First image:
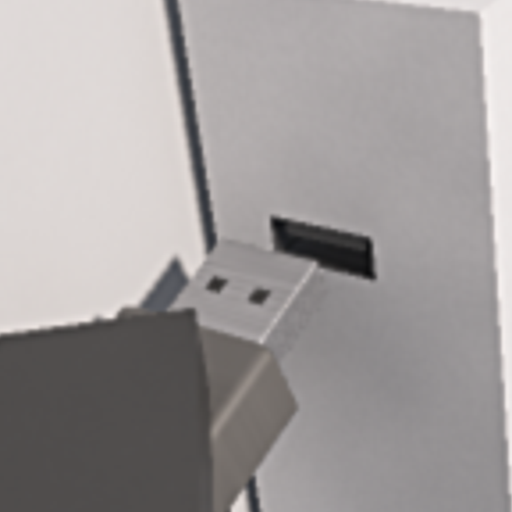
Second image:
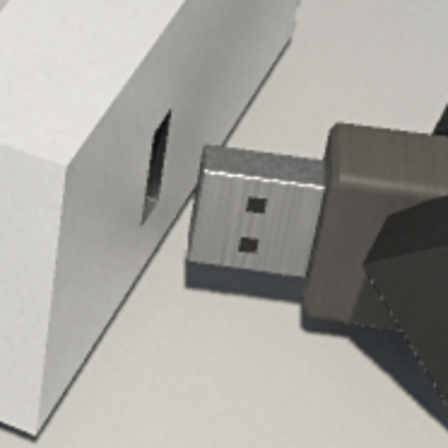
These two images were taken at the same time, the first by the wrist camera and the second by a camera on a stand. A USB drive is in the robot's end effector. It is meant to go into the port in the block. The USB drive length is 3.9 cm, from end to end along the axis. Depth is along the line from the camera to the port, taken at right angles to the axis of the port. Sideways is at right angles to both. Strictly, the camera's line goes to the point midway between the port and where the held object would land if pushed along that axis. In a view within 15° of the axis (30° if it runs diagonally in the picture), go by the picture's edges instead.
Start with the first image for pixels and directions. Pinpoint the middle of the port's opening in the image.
[322, 247]
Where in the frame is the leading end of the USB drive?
[275, 263]
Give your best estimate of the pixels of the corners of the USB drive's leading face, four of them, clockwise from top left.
[220, 236], [317, 260], [331, 291], [235, 266]
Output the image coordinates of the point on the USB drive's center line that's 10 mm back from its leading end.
[221, 338]
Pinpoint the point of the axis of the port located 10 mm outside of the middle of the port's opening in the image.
[263, 295]
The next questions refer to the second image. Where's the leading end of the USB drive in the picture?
[195, 202]
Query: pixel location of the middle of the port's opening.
[156, 168]
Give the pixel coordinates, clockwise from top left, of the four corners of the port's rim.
[172, 106], [158, 201], [140, 229], [153, 133]
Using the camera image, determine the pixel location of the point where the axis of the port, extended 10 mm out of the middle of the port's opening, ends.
[251, 201]
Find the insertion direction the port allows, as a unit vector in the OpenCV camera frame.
[-0.86, -0.29, 0.42]
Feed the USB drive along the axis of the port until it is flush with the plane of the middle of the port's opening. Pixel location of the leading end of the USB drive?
[153, 187]
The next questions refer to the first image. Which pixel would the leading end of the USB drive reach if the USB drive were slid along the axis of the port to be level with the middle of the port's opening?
[300, 242]
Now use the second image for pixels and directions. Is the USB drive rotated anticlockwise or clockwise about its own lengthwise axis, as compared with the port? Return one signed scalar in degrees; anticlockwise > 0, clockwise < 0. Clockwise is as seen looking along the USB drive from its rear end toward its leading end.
0
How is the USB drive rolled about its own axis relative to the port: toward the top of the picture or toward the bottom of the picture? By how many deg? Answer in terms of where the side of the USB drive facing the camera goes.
0°
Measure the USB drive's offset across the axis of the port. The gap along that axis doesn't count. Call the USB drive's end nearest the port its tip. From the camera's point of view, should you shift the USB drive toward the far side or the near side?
The near side
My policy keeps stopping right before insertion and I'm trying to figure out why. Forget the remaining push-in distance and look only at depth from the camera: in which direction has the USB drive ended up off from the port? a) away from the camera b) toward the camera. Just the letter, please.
a
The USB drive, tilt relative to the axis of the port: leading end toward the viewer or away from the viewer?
toward
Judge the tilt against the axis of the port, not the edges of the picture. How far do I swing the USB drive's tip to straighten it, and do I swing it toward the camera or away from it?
15°, away from the camera
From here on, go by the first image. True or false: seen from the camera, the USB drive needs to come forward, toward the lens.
True
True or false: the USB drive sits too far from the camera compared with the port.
True
